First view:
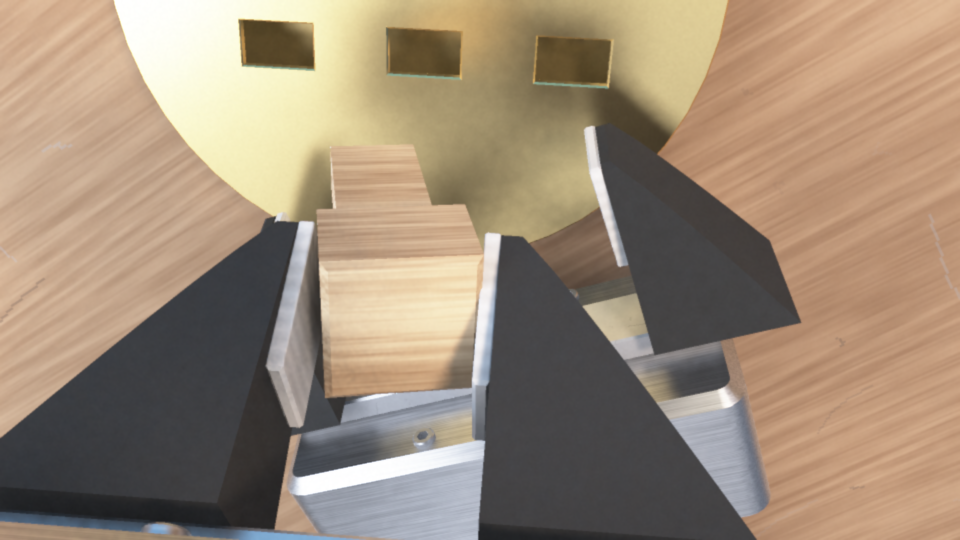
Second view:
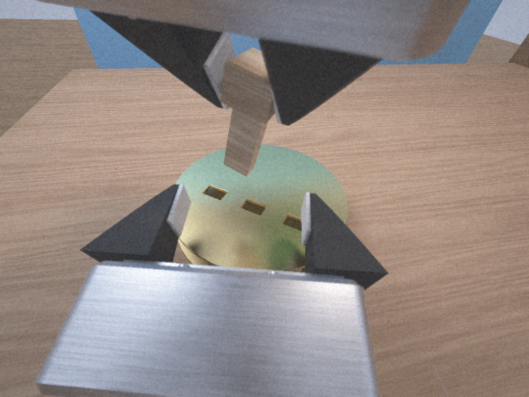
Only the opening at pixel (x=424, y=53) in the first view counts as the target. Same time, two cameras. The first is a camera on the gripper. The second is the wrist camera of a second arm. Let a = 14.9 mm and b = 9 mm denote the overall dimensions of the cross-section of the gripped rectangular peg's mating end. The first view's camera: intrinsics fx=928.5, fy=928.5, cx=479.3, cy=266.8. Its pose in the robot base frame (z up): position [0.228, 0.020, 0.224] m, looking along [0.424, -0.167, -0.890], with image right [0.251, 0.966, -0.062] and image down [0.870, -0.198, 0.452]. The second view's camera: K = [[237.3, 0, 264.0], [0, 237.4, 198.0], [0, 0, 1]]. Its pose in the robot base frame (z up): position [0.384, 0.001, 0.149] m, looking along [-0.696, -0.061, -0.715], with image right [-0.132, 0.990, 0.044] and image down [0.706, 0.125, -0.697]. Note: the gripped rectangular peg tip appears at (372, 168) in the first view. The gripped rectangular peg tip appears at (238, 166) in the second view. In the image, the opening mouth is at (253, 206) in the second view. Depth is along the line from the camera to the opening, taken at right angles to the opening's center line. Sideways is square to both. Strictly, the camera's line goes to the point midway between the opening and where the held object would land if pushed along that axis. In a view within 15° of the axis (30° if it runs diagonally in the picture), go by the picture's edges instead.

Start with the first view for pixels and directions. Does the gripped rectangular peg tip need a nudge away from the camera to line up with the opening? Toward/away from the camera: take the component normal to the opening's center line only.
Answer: no

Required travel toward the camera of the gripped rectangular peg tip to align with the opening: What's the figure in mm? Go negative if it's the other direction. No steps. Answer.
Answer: 11.8

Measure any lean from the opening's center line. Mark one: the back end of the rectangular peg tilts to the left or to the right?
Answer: right

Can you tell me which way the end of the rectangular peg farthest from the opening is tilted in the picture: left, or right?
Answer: Right

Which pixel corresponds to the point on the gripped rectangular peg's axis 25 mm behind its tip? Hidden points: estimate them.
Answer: (383, 228)

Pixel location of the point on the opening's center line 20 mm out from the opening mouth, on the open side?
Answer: (412, 78)

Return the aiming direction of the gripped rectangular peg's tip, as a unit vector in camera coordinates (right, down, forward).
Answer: [-0.17, -0.47, 0.86]

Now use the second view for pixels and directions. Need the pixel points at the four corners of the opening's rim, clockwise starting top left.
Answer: (247, 198), (266, 205), (260, 215), (240, 207)

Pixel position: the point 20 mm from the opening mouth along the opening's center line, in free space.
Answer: (254, 186)

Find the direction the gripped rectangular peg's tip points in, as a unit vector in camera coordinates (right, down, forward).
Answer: [-0.25, 0.59, 0.77]

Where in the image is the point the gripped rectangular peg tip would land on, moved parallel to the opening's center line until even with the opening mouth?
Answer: (240, 214)

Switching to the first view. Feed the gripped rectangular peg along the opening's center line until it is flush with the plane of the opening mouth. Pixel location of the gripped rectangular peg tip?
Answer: (403, 100)

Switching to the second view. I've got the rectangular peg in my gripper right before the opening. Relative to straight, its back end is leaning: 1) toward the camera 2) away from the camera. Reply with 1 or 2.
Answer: 1

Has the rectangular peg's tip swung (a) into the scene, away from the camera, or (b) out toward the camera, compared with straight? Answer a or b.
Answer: a

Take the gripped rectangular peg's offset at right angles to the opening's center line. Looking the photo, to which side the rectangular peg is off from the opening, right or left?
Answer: Left

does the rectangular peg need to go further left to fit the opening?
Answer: no
